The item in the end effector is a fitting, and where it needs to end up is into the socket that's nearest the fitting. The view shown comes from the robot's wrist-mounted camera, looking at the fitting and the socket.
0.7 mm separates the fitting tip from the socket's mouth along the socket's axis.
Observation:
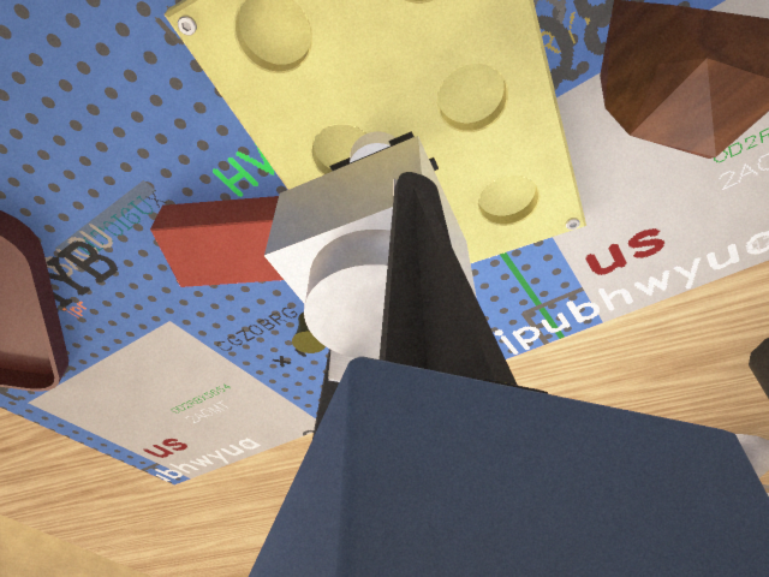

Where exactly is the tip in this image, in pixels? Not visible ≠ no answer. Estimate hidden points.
(378, 155)
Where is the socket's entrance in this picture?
(343, 154)
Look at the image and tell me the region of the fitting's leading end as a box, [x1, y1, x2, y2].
[351, 131, 404, 178]
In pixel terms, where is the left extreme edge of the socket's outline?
(311, 152)
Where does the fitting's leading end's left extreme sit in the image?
(351, 153)
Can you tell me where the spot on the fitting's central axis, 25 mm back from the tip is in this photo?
(377, 193)
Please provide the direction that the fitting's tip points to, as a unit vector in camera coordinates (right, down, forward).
[0.00, -0.71, 0.71]
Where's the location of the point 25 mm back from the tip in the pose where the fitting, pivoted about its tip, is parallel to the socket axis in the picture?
(377, 193)
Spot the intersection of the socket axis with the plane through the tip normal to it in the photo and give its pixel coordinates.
(343, 155)
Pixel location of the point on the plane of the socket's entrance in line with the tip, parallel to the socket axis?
(378, 154)
